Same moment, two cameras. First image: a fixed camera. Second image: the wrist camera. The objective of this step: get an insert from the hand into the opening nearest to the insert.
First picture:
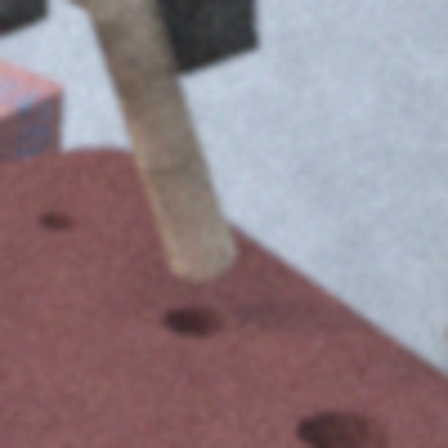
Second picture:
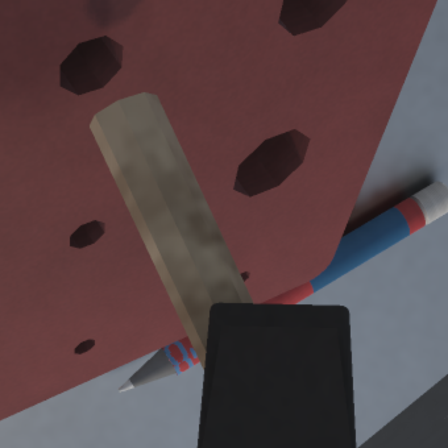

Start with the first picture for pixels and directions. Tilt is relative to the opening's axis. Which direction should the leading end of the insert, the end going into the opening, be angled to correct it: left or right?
left
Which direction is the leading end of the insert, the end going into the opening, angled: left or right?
right
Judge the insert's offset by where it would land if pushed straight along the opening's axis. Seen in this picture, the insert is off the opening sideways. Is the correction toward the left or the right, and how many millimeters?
Toward the left, 0.7 mm
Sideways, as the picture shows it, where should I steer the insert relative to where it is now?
Further left
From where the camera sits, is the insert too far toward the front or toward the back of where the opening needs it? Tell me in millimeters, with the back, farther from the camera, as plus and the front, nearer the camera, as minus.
+1.3 mm
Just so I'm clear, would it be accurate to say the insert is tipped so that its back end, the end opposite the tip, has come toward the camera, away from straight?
Yes
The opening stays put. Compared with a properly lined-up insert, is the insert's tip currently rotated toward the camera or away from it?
The tip is rotated 13° away from the camera.
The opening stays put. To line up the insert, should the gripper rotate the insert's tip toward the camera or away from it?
Rotate the tip 13° toward the camera.
